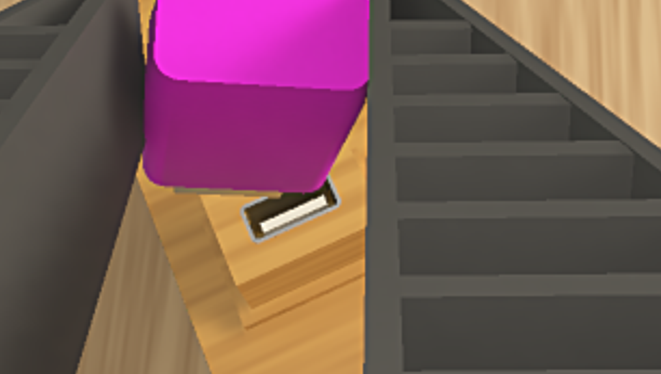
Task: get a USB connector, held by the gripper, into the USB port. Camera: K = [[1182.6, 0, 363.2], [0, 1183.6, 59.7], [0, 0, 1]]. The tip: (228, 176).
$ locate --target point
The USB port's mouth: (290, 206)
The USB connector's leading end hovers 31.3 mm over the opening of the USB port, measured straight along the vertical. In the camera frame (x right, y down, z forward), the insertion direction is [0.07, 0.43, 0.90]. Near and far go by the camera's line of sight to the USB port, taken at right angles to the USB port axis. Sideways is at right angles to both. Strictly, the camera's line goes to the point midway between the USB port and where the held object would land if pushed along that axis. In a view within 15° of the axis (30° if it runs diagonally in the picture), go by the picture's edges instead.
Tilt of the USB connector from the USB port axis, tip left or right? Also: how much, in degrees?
12 degrees left
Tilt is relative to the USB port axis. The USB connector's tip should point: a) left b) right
b
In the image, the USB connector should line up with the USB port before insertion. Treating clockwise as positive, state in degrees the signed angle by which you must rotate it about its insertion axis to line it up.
-24°
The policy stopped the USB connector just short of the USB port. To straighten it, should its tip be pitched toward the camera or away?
Its tip should be pitched toward the camera.
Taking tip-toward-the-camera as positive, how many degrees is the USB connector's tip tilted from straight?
-9 degrees
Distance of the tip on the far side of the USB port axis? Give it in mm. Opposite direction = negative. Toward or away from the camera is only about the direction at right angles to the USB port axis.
-5.1
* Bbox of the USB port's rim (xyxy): [242, 172, 338, 240]
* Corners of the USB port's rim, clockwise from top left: (242, 209), (324, 172), (338, 203), (255, 240)
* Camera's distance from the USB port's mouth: 16.6 cm
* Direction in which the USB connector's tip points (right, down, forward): [-0.18, 0.37, 0.91]
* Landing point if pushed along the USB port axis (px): (268, 255)
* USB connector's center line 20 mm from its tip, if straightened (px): (191, 106)
